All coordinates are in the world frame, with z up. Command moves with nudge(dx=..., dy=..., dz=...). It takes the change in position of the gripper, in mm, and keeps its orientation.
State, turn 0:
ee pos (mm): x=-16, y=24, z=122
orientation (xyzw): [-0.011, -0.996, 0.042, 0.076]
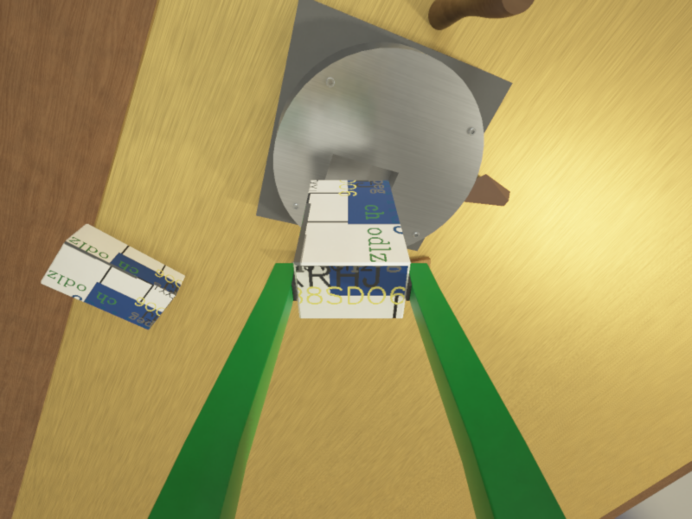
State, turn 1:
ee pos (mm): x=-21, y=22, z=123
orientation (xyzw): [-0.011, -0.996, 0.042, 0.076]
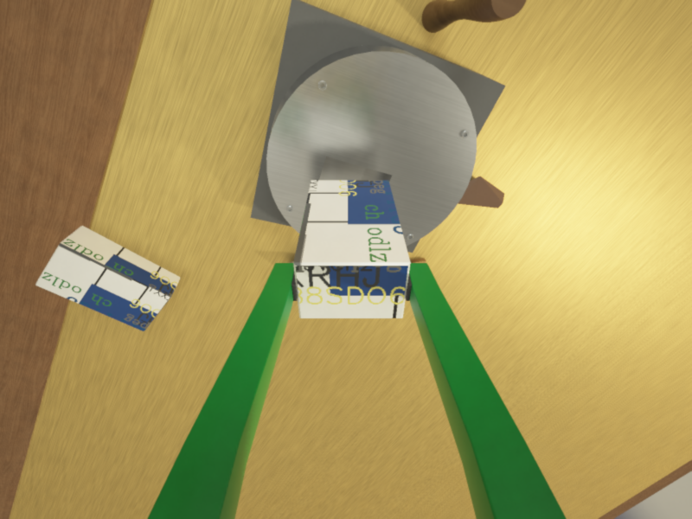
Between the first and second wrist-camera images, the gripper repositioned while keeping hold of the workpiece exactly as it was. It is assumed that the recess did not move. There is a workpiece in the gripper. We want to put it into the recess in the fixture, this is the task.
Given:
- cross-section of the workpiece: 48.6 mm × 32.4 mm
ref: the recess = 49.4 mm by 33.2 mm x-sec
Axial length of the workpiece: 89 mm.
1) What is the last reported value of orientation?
[-0.011, -0.996, 0.042, 0.076]
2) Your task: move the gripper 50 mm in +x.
nudge(dx=50, dy=0, dz=0)
